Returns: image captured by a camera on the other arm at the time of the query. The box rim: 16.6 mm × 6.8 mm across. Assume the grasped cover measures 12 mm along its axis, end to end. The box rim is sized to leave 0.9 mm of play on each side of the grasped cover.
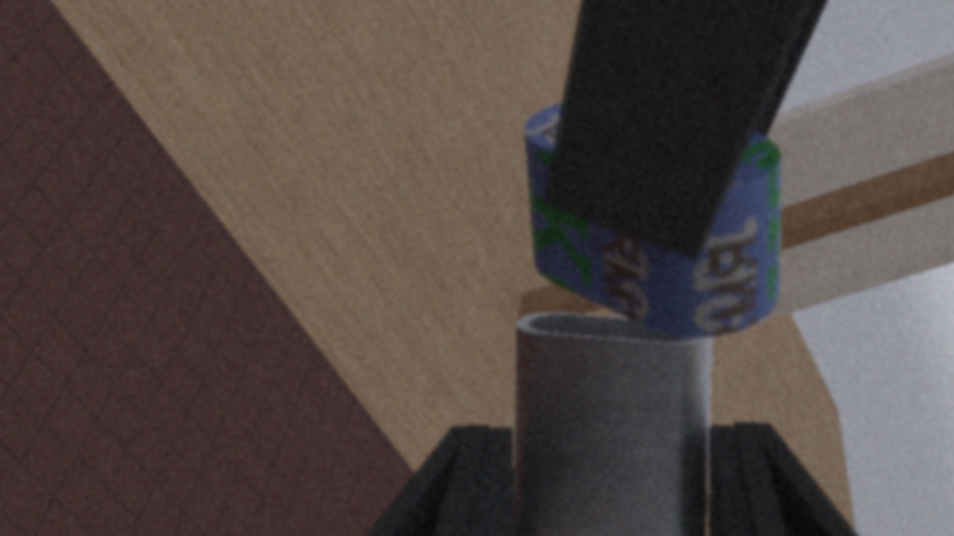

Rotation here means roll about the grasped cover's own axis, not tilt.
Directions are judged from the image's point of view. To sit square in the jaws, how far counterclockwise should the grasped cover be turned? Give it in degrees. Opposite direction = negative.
31
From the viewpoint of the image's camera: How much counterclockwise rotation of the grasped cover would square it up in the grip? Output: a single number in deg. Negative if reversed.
31
